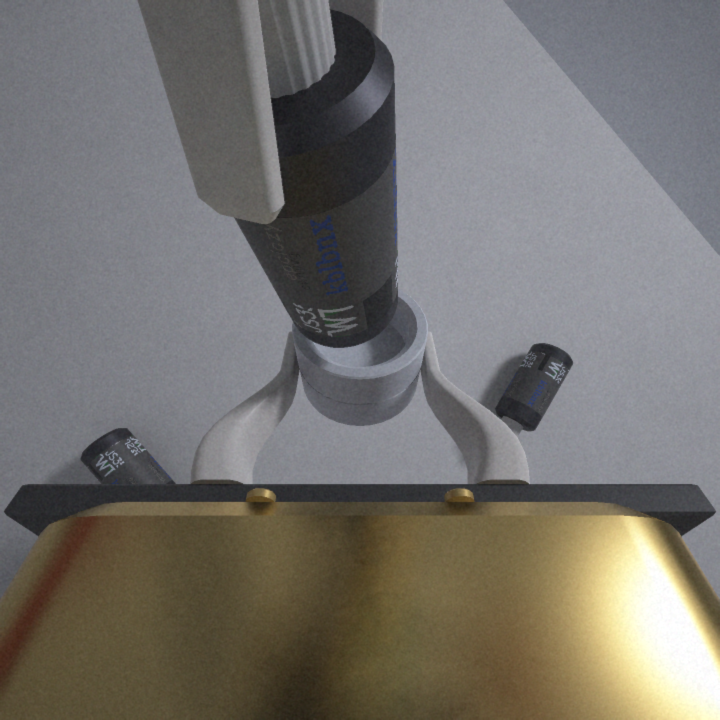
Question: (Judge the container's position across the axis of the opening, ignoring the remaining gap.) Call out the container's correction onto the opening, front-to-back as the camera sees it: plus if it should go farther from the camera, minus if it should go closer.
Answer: +4 mm
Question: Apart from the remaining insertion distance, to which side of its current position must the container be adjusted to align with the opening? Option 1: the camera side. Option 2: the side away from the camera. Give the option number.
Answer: 2
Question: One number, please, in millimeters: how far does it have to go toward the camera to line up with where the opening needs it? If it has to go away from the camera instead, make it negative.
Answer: -4 mm
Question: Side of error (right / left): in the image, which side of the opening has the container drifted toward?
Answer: Left
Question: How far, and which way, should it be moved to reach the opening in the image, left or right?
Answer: 4 mm right
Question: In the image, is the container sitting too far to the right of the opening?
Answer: No
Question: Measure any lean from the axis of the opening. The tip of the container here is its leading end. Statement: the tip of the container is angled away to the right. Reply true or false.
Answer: true
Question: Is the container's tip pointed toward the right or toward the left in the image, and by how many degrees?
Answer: Toward the right, 6.4°
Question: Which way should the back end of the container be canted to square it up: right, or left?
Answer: It should be canted right.
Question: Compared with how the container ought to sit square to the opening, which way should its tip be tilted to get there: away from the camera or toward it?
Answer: Toward it
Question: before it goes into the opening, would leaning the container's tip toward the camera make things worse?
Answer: no
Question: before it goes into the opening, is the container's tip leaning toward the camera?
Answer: no
